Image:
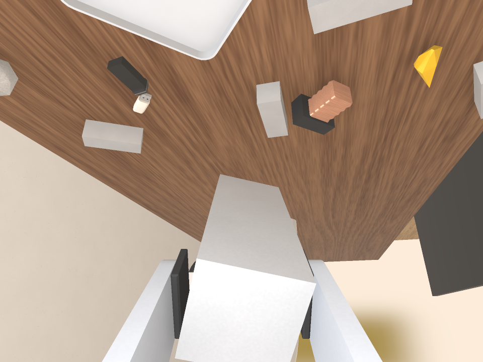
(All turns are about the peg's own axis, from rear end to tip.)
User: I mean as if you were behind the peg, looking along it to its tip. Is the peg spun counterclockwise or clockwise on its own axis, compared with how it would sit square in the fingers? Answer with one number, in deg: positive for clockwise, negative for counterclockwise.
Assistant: 13
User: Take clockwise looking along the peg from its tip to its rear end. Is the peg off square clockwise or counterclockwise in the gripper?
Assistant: counterclockwise
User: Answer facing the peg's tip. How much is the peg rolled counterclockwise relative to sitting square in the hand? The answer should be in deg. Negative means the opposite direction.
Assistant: 13
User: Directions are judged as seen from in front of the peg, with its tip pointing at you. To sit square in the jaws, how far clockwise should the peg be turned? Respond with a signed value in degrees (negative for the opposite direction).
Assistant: 13
